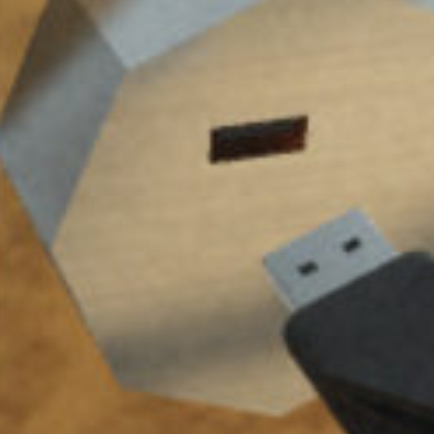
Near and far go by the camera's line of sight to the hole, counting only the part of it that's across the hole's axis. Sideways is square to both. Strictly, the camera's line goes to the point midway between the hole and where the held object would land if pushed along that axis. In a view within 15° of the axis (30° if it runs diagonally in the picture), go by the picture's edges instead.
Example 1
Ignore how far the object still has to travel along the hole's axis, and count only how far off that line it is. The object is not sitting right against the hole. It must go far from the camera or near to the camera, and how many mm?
Far from the camera, by 2 mm.
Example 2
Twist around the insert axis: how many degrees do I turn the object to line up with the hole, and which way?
23°, clockwise
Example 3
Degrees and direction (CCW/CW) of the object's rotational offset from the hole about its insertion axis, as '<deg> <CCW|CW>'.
23 CCW
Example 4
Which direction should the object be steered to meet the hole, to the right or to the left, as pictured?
It should be steered to the right.
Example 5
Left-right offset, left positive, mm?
2 mm
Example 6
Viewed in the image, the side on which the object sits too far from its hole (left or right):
Left
